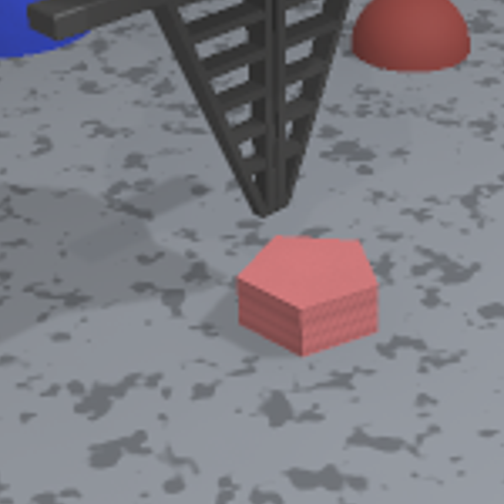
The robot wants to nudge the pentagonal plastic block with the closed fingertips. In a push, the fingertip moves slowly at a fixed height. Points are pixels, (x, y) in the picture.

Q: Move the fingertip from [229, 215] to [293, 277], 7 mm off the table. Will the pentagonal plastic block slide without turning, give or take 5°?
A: Yes.
